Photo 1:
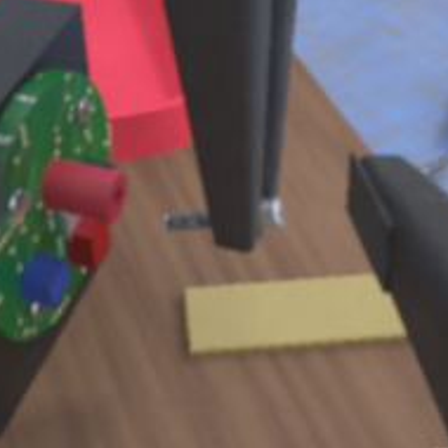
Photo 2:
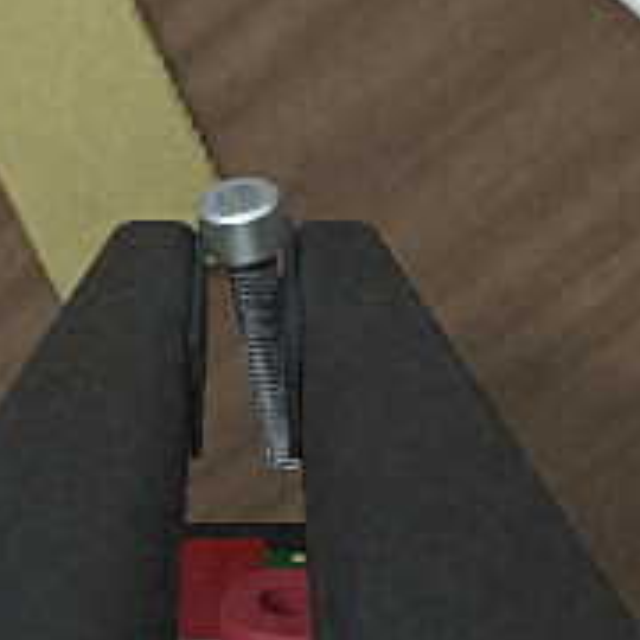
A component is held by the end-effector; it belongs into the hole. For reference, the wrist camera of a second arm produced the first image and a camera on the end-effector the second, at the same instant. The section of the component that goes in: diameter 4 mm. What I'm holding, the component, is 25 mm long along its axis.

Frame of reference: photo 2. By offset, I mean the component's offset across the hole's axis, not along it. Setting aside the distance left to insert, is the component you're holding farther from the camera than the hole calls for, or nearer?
Farther
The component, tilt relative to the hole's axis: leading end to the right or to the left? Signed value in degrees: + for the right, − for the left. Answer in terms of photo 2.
9.6
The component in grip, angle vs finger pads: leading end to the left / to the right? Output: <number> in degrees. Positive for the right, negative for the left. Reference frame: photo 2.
10.1
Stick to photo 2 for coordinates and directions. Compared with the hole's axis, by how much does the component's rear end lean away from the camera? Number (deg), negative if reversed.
-15.3
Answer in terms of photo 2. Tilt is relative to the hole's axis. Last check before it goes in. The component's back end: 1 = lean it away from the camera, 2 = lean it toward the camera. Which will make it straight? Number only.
1
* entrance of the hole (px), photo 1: [117, 198]
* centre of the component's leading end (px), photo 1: [167, 223]
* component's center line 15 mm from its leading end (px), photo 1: [233, 217]
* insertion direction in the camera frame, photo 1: [-0.94, -0.21, 0.28]
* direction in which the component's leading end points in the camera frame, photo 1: [-0.94, 0.10, 0.32]
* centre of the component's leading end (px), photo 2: [291, 454]
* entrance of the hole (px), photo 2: [290, 601]
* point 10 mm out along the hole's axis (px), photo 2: [291, 493]
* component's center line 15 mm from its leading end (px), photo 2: [260, 307]
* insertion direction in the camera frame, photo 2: [0.00, 0.95, 0.32]
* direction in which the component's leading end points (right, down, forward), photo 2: [0.18, 0.82, 0.55]
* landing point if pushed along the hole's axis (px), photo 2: [290, 577]
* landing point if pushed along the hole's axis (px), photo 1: [118, 212]
